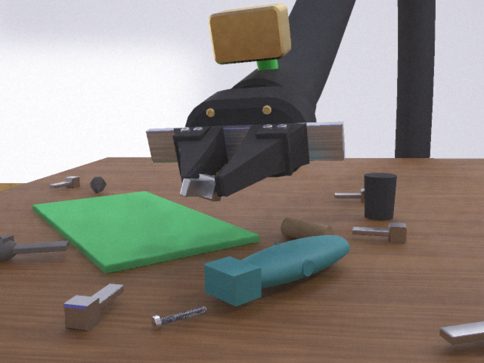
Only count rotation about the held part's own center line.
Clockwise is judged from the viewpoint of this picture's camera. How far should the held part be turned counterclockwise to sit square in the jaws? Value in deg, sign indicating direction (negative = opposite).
+16
